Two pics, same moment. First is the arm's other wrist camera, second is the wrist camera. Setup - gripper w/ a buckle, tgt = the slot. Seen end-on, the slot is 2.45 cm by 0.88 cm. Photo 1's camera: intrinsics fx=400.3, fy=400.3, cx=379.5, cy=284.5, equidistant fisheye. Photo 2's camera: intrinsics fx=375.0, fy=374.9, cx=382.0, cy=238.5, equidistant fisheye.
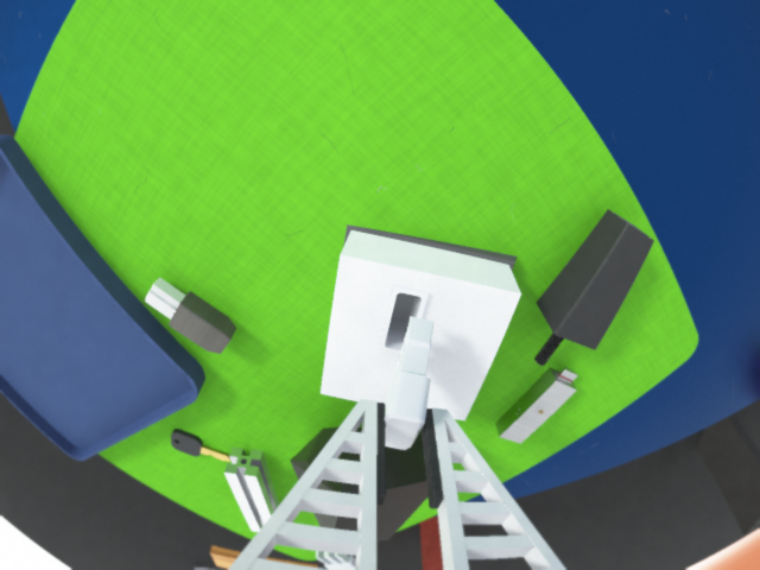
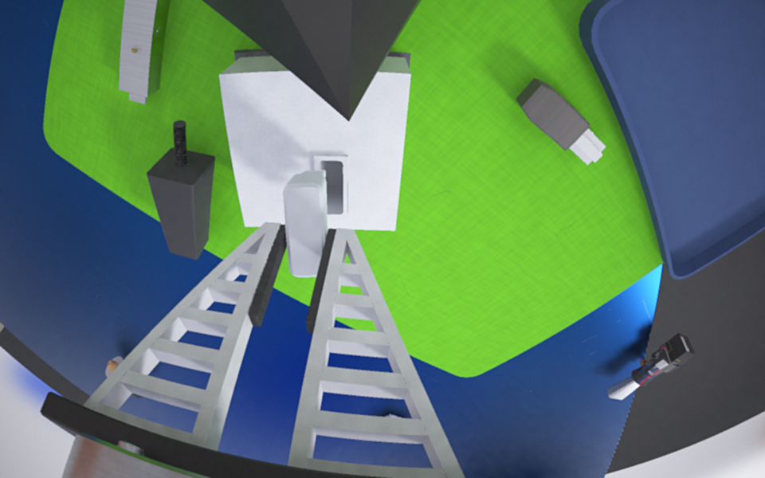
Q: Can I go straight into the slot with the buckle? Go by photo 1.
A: Not yet. Tilt the buckle's back end 6° to the right and 20° nearer to the camera, pivoting on its tip. Move the buckle 5.2 mm to the left and 0.8 mm nearer to the camera. Then push it straight in.

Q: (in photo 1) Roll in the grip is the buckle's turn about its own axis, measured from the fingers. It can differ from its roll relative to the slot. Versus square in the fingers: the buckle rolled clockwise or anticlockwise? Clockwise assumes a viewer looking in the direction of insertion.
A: Anticlockwise
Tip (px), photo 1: (416, 336)
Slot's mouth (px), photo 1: (402, 323)
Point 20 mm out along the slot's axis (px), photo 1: (399, 358)
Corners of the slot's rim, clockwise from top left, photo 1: (397, 291), (422, 297), (406, 352), (383, 347)
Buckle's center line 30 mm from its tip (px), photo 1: (402, 416)
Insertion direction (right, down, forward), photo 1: [0.09, -0.48, 0.87]
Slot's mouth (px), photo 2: (331, 188)
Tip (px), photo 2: (315, 199)
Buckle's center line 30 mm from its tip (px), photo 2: (307, 225)
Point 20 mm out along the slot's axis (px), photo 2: (326, 222)
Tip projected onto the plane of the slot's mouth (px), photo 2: (317, 189)
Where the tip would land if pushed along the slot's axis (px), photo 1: (416, 325)

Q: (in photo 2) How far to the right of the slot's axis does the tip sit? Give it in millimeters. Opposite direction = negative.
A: -5.2

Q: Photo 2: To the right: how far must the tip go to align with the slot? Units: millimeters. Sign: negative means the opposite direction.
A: 5.2
